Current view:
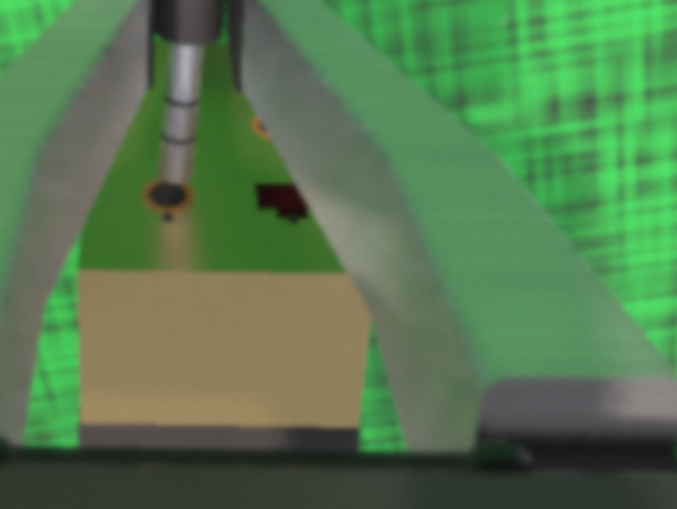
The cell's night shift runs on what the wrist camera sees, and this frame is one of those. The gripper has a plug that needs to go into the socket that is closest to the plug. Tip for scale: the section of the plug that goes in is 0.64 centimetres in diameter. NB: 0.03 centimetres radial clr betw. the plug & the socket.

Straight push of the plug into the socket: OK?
Not yet. Swing the plug's rear end 3° left and 5° toward the camera, pivoting on its leading end. Move the plug 1 mm left and 1 mm toward the camera. Then push it straight in.
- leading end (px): [174, 178]
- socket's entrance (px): [167, 194]
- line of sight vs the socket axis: 51°
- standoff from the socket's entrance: 3 mm
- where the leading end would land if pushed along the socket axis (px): [174, 190]
